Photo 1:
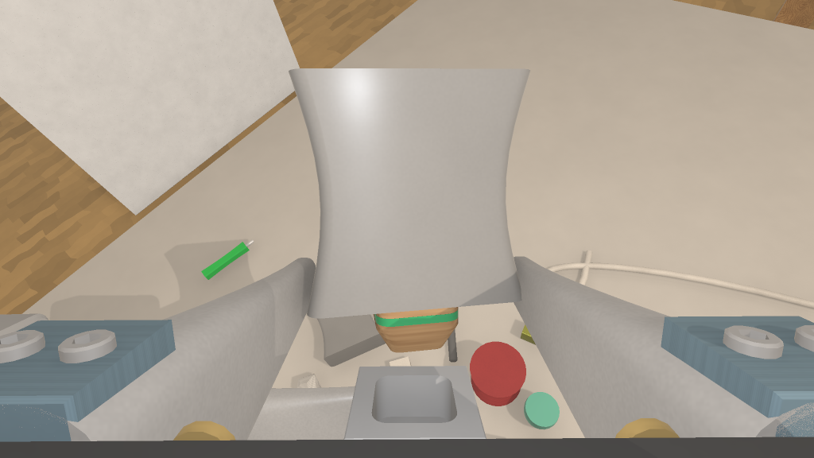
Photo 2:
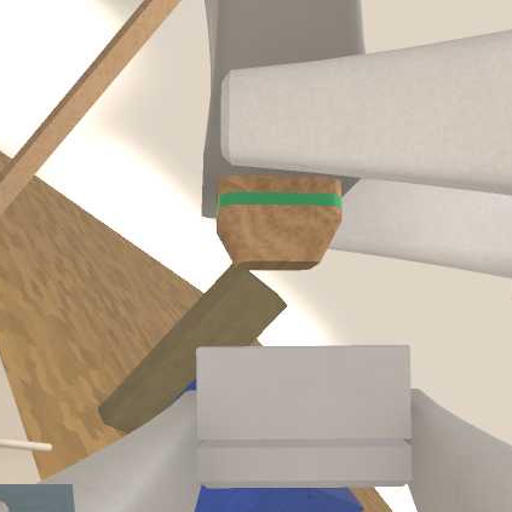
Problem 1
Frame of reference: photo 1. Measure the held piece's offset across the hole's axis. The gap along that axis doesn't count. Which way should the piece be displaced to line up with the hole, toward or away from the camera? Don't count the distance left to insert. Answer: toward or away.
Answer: toward

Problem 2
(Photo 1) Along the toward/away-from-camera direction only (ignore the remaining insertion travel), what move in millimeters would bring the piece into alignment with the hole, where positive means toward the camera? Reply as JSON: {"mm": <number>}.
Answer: {"mm": 5}

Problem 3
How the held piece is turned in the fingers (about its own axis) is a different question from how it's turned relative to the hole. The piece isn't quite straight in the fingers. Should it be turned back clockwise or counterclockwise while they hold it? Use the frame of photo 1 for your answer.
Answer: It should be turned back clockwise, 9 degrees.

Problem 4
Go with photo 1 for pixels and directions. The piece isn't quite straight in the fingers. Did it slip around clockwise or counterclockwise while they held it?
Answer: It slipped around counterclockwise, 9 degrees.

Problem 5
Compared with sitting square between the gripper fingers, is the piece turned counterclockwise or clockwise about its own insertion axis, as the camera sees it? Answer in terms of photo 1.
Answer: Counterclockwise

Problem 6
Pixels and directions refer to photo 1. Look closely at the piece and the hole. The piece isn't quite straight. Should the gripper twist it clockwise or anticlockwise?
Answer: clockwise

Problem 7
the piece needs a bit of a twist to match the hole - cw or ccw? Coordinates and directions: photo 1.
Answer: cw

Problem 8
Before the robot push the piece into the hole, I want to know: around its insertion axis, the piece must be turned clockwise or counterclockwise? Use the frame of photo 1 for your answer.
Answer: Clockwise
